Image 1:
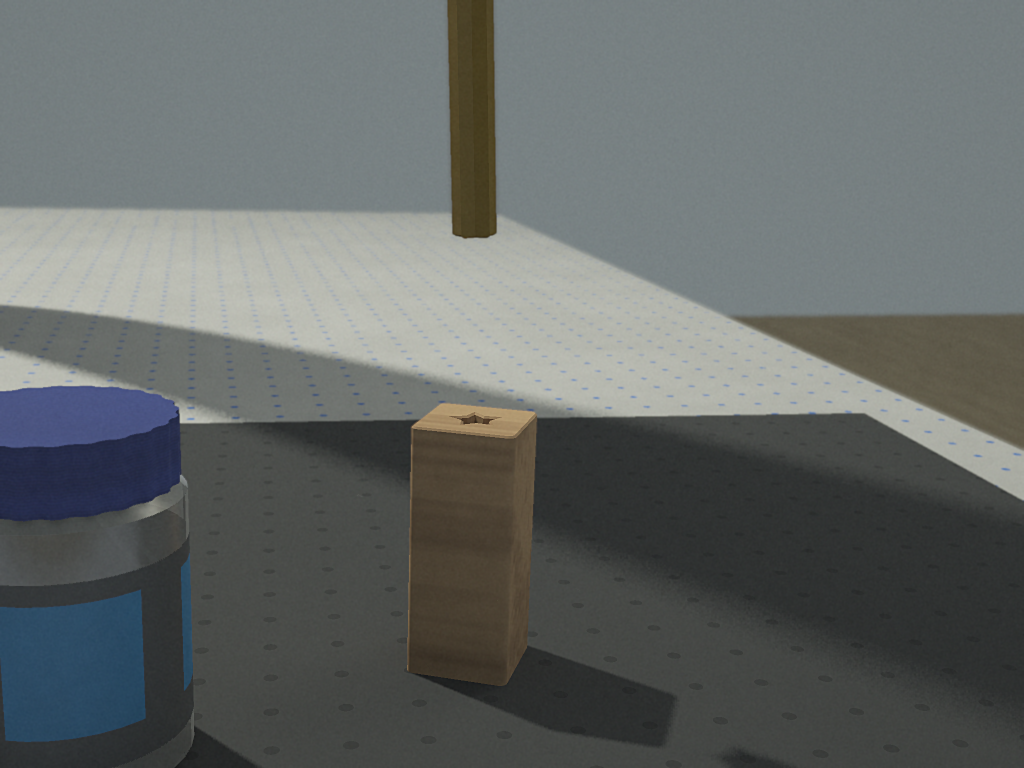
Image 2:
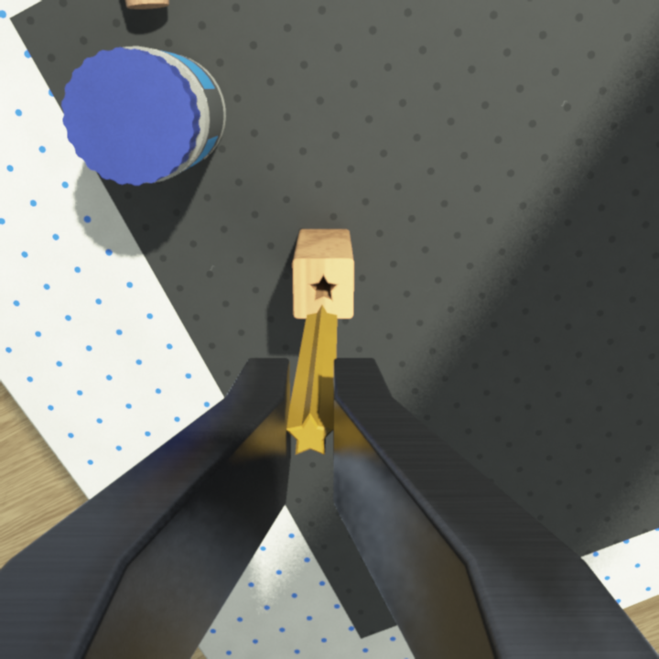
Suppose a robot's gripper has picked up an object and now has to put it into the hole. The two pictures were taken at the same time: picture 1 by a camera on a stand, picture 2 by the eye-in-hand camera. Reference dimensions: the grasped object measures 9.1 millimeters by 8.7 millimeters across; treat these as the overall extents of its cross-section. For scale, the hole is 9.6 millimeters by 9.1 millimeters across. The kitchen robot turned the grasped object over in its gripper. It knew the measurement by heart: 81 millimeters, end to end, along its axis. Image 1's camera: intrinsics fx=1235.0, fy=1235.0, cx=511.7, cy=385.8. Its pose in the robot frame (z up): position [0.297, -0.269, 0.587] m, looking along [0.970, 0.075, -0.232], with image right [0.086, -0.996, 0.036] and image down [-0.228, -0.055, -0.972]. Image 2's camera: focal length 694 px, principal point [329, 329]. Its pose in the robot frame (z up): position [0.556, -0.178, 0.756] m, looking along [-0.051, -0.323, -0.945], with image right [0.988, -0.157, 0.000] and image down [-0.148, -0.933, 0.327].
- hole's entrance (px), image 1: [475, 418]
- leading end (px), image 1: [474, 236]
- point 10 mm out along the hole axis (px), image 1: [477, 372]
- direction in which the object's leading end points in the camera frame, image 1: [0.01, 0.97, 0.24]
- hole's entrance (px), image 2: [323, 289]
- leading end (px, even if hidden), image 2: [322, 319]
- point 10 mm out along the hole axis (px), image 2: [323, 297]
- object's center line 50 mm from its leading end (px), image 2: [316, 378]
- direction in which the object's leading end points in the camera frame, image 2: [0.02, -0.29, 0.96]
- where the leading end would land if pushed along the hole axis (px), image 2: [323, 285]
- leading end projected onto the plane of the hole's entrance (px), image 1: [469, 418]
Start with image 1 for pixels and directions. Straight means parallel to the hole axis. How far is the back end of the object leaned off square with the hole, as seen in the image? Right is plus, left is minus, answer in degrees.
-3°
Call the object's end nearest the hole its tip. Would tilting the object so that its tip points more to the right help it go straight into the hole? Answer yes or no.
no
